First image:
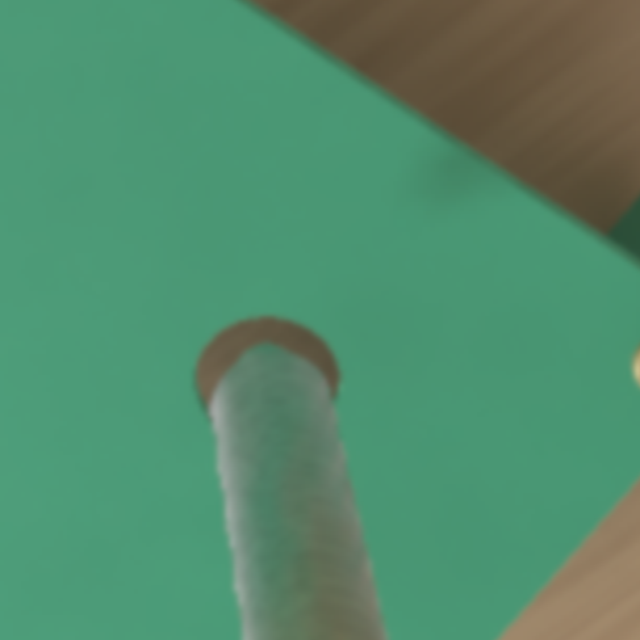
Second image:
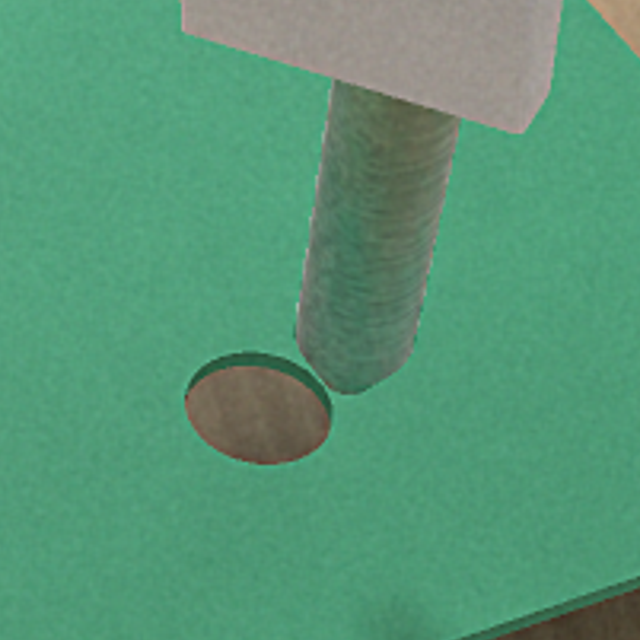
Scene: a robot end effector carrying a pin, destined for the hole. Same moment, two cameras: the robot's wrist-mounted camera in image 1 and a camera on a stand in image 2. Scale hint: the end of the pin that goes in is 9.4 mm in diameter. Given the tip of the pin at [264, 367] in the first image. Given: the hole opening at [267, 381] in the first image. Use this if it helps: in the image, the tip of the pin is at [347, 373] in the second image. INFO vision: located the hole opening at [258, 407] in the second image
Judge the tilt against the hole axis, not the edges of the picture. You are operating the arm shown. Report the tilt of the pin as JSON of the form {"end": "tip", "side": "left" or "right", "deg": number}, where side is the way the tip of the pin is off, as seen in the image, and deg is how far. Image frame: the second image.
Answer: {"end": "tip", "side": "right", "deg": 2.3}
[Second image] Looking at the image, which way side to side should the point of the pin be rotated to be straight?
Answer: Left
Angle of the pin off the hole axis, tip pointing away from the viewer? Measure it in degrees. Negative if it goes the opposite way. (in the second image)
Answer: 7.7
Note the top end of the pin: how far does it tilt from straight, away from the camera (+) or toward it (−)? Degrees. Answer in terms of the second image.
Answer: -7.7°
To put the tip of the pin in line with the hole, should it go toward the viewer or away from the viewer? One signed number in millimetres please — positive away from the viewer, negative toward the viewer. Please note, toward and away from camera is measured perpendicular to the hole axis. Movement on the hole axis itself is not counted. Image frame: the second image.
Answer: 1.9
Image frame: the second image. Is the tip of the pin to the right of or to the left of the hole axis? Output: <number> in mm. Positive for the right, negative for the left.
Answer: 6.3
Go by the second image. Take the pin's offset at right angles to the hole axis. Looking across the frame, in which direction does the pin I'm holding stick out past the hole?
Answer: To the right.
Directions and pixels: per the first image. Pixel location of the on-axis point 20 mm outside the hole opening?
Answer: [256, 520]
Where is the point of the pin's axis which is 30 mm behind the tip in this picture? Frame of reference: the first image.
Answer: [307, 597]
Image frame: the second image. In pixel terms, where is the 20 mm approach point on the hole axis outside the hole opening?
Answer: [294, 246]
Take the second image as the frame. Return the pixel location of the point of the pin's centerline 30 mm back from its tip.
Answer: [388, 145]
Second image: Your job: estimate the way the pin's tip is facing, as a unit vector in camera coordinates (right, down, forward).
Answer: [0.10, 0.58, 0.81]
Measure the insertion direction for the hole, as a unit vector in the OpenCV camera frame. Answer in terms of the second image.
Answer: [0.02, 0.67, 0.74]
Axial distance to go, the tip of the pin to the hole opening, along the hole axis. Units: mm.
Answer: 8.8 mm
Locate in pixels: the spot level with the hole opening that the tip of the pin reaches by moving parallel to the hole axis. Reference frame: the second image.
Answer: [330, 441]
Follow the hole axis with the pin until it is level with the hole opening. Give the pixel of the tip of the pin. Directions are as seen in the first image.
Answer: [269, 312]
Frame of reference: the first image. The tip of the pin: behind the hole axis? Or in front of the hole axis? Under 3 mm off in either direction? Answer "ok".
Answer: In front
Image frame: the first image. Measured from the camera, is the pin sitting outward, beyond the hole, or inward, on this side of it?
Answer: Inward
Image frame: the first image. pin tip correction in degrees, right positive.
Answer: 8.0
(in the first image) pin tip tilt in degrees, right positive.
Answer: -8.0
